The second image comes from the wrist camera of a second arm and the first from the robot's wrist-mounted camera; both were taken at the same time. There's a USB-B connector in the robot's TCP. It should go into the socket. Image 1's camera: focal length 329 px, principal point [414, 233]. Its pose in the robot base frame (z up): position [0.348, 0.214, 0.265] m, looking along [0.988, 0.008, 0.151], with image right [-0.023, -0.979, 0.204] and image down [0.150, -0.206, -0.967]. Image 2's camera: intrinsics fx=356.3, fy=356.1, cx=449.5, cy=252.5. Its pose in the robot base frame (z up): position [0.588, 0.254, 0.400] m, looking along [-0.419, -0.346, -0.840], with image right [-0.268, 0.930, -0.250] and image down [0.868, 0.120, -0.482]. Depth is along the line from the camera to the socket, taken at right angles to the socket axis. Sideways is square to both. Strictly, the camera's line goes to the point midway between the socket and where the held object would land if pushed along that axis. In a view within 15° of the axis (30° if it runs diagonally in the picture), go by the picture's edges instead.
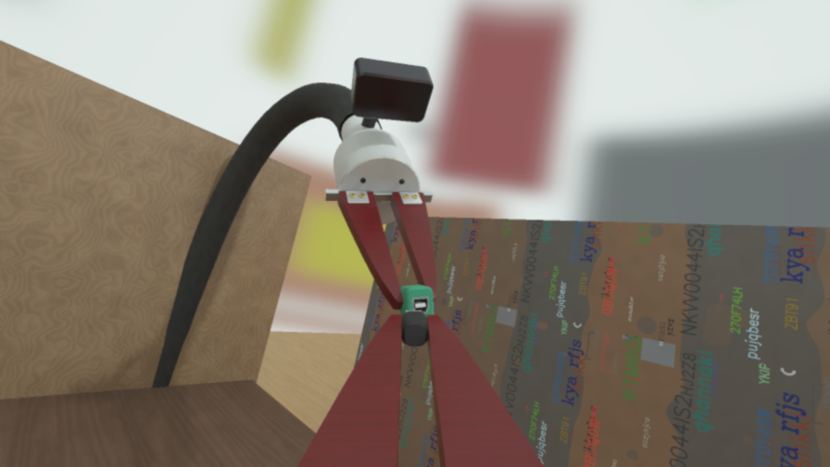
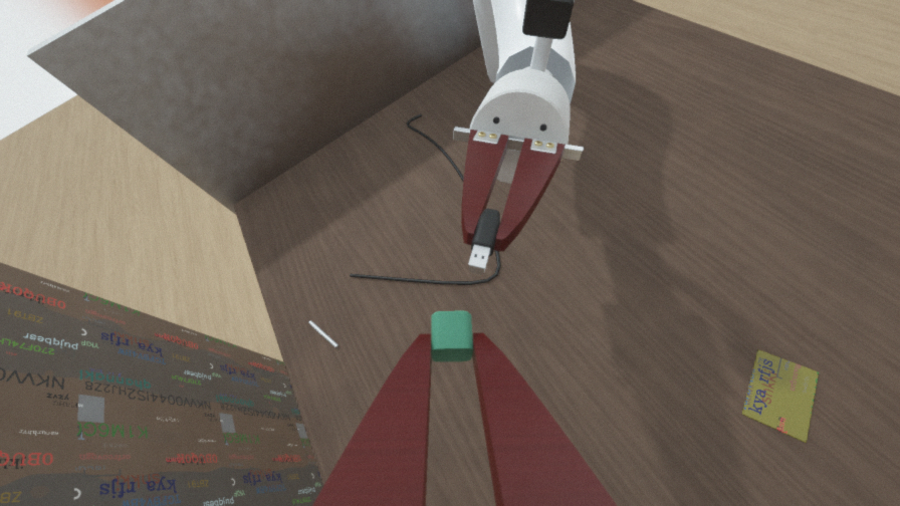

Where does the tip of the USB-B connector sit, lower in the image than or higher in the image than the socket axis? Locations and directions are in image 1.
lower

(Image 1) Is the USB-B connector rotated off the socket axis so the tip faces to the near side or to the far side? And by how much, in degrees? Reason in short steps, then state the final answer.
Tip at [413, 317]
30 mm back along its center line: [415, 332]
If it were straight, that would be at [435, 329]
The difference has a component of 16.7 px to the near side
At about 2.2 px/mm, that's 16.7 / 2.2 = 7.6 mm
Its tail end leans asin(7.6 / 30) = 15° that way, so its tip points to the far side
Final answer: 15° to the far side

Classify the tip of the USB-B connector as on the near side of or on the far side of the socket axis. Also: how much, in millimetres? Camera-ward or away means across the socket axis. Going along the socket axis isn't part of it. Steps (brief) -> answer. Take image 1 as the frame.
Image 1: tip at [413, 317], socket at [420, 305]
Image 2: tip at [476, 270], socket at [451, 319]
Let g be the gap along the axis, d the offset away from image 1's camera, and s the offset downward in image 1
s ≈ 7.6 mm
In image 1 it looks -1.3 mm out along the axis: 0.36 g + 0.93 d - 0.05 s = -1.3
In image 2 it looks 22.7 mm out along the axis: 0.94 g - 0.16 d - 0.31 s = 22.7
Solving: g = 24.8 mm, d = -10.6 mm
Final answer: 10.6 mm to the near side

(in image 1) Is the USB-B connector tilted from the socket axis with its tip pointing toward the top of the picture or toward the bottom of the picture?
up

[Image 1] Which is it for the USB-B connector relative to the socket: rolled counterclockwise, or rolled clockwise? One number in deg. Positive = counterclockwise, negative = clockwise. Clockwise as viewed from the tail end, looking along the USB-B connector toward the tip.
-3
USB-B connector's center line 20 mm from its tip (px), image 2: [485, 237]
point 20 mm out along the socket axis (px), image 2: [449, 278]
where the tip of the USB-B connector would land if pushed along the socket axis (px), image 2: [479, 319]
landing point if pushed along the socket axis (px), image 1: [400, 310]

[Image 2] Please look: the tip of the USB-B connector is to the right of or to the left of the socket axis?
right

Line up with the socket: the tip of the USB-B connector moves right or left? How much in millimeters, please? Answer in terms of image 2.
12.7 mm left
